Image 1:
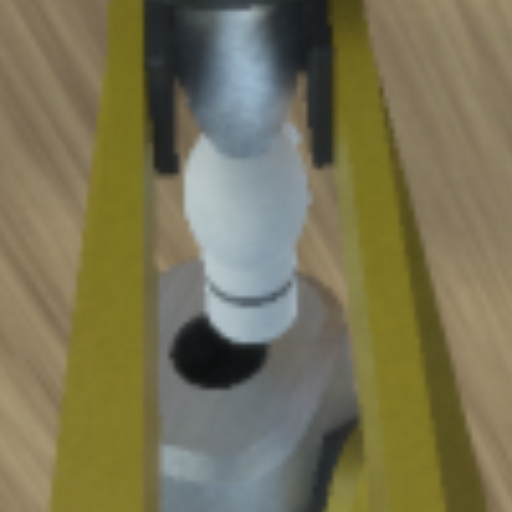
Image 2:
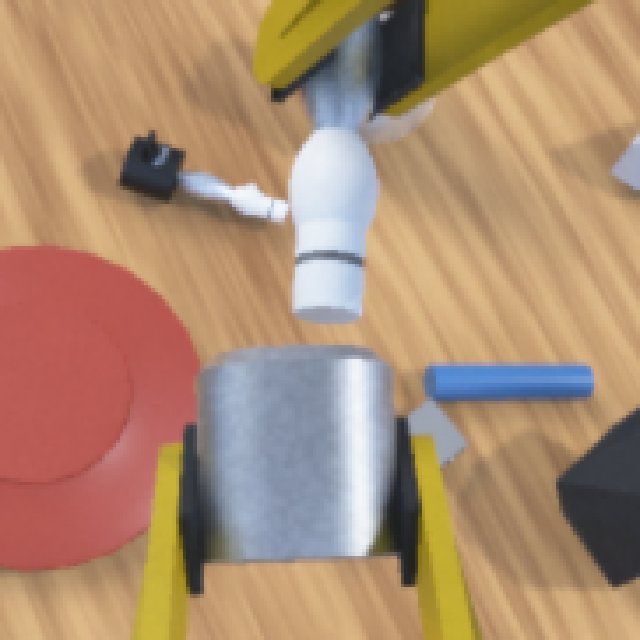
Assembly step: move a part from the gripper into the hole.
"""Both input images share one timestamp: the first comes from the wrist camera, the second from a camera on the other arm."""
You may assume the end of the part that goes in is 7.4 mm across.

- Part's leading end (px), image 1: [252, 309]
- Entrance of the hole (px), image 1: [219, 348]
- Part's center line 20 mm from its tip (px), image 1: [243, 140]
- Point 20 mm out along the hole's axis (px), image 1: [181, 192]
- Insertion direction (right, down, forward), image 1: [0.13, 0.72, 0.68]
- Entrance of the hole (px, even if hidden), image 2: [297, 364]
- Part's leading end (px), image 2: [327, 315]
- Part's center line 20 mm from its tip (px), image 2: [336, 141]
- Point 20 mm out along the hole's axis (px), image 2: [291, 182]
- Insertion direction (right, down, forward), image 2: [0.04, 1.00, -0.06]
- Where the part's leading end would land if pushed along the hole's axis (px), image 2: [329, 365]
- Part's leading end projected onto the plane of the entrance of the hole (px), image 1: [260, 348]
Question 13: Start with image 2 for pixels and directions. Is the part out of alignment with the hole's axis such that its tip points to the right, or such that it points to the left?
Left
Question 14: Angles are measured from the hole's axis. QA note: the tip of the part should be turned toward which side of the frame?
Right
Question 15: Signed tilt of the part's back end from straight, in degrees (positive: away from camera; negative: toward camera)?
+3°
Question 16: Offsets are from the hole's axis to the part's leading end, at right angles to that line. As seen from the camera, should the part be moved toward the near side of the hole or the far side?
near
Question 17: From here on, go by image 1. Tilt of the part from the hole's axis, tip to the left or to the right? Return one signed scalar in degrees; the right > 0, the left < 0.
-6
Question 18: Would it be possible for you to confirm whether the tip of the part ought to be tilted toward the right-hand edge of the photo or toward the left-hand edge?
It ought to be tilted toward the right-hand edge.
